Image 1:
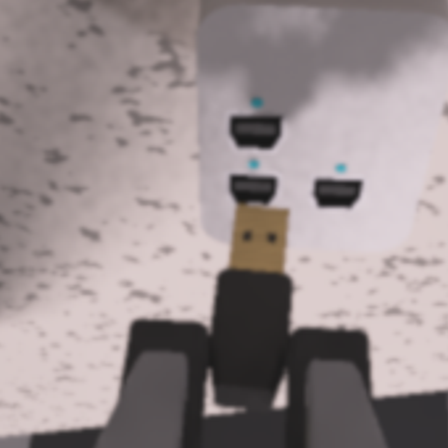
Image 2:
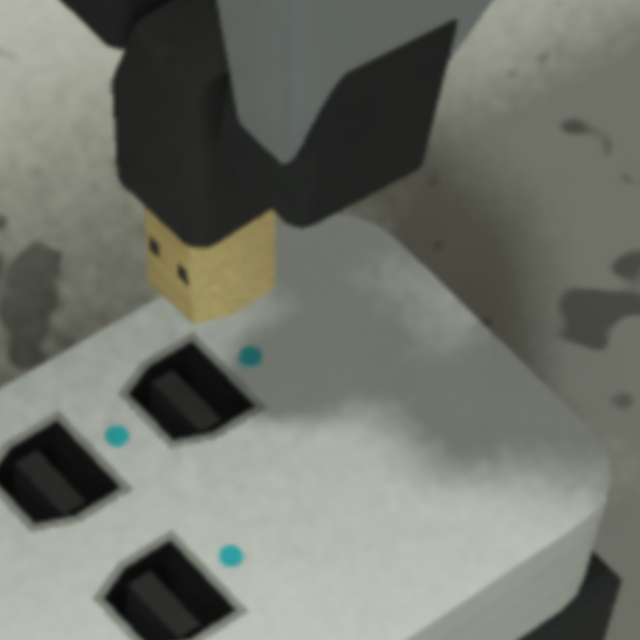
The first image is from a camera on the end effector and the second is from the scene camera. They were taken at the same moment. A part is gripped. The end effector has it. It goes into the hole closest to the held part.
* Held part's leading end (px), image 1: x=262, y=219
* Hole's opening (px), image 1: x=255, y=132
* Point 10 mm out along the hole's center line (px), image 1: x=253, y=177
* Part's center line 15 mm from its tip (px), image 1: x=253, y=305
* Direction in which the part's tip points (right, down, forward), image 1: [0.10, -0.81, 0.58]
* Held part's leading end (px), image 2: x=207, y=281
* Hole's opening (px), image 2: x=187, y=395
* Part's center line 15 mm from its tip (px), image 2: x=203, y=160
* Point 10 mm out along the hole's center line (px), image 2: x=196, y=322
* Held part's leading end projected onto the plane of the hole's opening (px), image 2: x=190, y=413
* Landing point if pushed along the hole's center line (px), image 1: x=265, y=137

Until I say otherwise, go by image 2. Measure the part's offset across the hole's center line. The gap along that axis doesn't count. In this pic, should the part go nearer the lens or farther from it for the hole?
Farther

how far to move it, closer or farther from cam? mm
farther, 2 mm

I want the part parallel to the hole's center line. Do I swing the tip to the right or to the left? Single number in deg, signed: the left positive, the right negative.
5

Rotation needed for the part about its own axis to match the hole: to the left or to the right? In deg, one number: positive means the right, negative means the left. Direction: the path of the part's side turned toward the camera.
0

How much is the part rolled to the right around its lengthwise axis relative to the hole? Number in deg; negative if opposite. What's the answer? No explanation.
0

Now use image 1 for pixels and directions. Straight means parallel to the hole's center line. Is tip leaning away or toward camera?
toward

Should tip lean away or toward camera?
away
